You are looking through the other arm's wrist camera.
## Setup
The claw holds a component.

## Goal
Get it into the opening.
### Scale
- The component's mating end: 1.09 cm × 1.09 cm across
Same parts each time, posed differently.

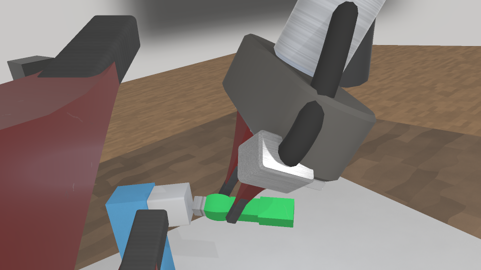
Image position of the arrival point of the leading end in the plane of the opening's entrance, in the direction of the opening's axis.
[190, 206]
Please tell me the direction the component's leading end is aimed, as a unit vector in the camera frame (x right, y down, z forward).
[-0.98, -0.04, 0.18]

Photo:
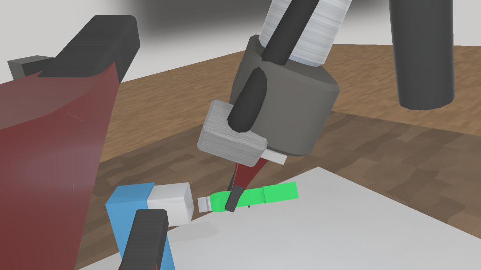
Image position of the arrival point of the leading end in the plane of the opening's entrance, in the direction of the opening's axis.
[191, 206]
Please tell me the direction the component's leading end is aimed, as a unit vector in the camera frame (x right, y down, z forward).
[-0.99, 0.15, -0.03]

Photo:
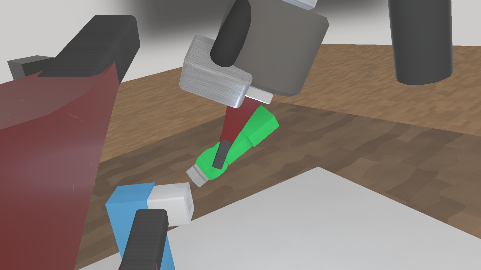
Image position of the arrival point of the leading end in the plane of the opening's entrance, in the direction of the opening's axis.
[184, 180]
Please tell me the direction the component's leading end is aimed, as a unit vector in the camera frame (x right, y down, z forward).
[-0.77, 0.64, -0.09]

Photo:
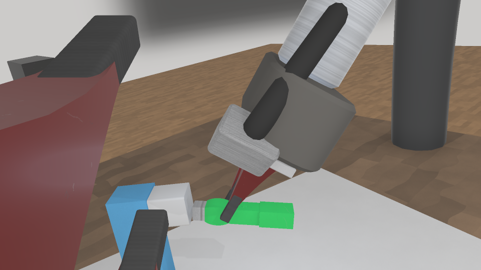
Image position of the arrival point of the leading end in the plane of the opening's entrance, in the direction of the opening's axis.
[190, 210]
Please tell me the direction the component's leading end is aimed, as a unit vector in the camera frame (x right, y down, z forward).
[-1.00, -0.05, 0.05]

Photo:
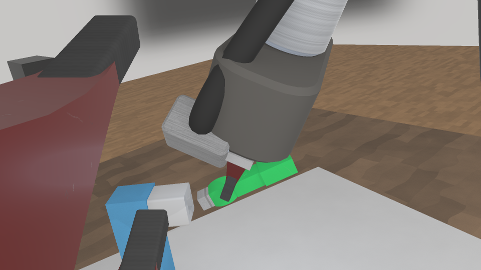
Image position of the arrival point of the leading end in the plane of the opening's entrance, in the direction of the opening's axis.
[188, 202]
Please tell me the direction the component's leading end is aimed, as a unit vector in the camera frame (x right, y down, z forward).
[-0.91, 0.42, 0.08]

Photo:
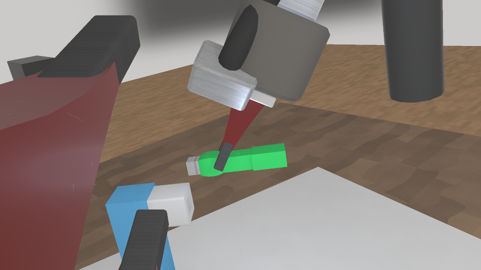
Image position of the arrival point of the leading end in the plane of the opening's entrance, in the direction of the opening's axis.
[187, 166]
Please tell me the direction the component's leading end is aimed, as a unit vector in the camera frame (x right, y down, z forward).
[-0.99, 0.13, 0.10]

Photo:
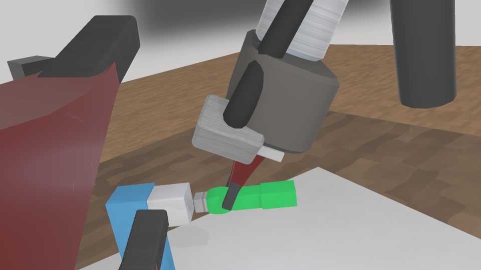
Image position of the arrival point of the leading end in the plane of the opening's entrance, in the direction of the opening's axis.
[189, 203]
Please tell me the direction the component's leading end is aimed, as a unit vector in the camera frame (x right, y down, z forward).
[-0.99, 0.11, 0.08]

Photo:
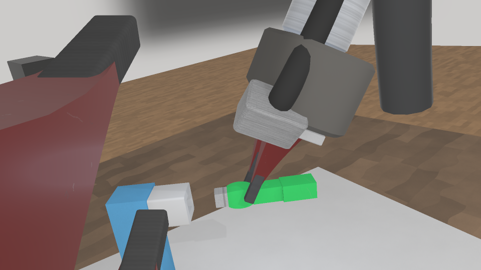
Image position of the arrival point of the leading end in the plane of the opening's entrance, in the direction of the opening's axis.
[188, 200]
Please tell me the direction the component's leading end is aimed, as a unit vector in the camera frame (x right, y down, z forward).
[-0.99, 0.12, -0.03]
